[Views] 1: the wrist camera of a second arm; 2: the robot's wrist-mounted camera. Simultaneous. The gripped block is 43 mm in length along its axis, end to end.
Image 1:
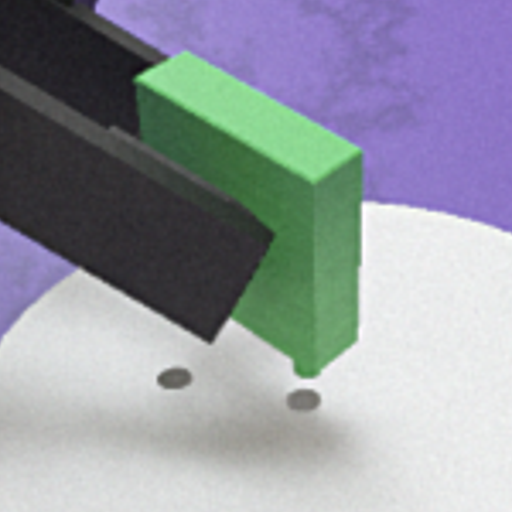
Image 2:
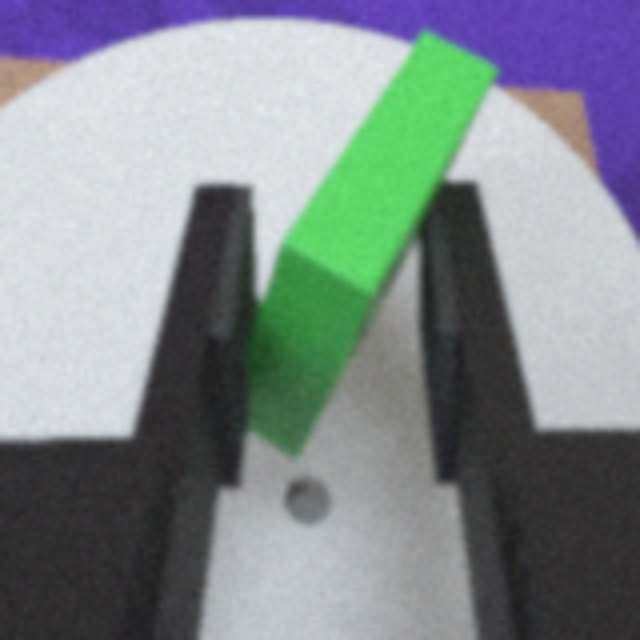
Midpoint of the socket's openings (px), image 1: (238, 389)
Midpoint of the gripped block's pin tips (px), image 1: (257, 336)
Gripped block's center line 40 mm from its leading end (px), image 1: (247, 127)
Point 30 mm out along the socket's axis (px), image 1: (229, 234)
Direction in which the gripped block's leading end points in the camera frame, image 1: [-0.04, 0.71, 0.70]
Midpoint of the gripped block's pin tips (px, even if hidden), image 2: (316, 350)
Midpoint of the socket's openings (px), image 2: (308, 414)
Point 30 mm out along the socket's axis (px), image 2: (330, 304)
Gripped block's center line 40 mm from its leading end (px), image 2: (396, 160)
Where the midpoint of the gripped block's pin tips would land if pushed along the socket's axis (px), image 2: (309, 388)
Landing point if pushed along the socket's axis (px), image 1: (259, 392)
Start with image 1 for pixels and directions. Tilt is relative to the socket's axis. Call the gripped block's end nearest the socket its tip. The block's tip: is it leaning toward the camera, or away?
away
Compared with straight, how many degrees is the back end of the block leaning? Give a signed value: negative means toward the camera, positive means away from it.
-7°
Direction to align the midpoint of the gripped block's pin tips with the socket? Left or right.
Left
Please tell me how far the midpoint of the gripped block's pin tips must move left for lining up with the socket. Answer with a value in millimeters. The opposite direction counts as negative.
+3.3
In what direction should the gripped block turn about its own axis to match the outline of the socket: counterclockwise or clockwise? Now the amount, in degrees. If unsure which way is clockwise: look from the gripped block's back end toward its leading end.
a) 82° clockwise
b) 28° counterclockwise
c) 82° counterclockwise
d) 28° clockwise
b
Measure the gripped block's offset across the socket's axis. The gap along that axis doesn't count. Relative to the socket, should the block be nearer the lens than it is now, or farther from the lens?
Farther
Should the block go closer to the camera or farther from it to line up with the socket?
Farther
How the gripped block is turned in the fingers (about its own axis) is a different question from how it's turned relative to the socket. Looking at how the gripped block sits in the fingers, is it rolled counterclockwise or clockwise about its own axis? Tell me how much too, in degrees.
Clockwise, 27°
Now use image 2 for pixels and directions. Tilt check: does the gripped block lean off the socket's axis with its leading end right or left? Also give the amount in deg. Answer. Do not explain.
Left, 6°
